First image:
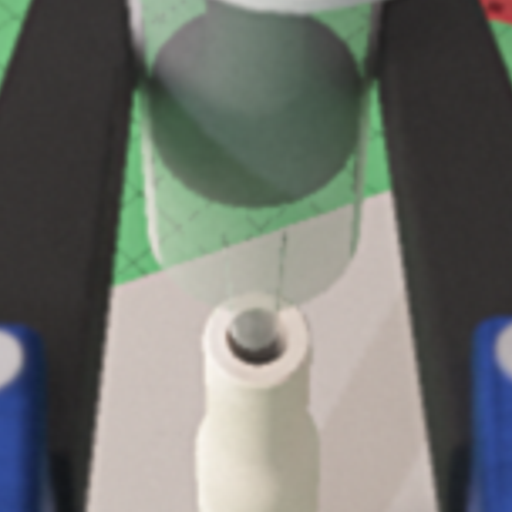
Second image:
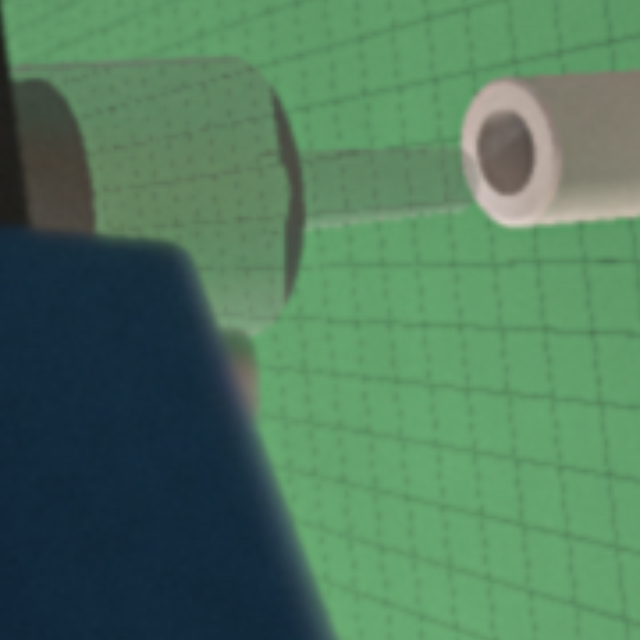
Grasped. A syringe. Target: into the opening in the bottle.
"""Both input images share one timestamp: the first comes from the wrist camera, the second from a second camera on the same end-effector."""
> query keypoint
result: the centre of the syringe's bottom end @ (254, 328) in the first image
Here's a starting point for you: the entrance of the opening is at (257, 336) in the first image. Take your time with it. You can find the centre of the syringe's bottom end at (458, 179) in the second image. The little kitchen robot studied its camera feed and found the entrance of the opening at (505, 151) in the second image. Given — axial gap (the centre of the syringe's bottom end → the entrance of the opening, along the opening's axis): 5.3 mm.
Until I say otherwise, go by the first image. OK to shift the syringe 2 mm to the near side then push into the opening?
Not yet. That move goes the wrong way. Move the syringe 2 mm to the far side. Then guide it straight in.
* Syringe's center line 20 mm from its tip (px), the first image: (254, 214)
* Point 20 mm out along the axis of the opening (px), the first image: (257, 227)
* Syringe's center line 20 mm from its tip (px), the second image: (219, 196)
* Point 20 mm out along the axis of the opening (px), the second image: (273, 168)
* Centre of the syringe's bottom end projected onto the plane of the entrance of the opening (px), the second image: (519, 174)
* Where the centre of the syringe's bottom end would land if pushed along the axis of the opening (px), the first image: (254, 355)
